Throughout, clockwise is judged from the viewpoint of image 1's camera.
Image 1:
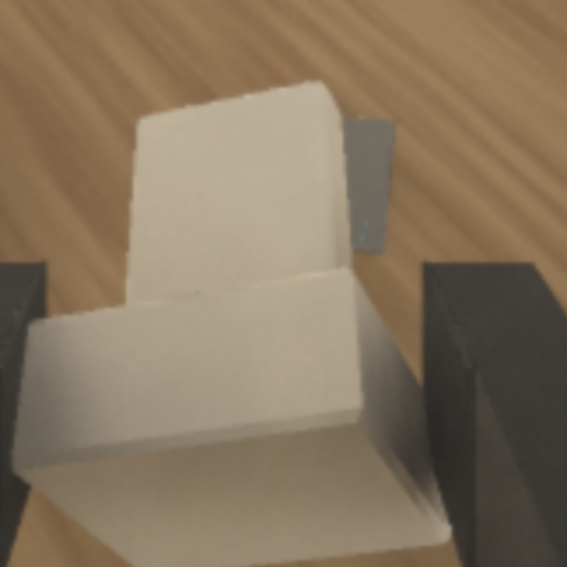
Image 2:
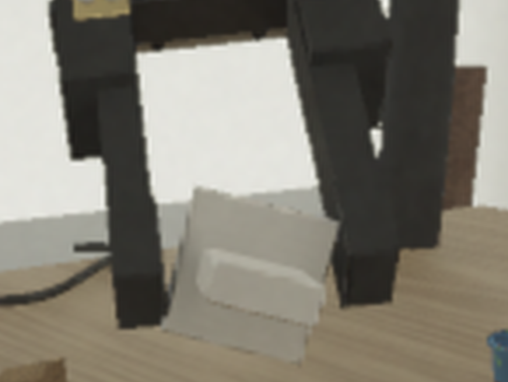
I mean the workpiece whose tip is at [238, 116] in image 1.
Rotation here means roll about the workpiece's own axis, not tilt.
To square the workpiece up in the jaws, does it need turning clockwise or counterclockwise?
clockwise
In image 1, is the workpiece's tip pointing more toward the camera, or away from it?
away
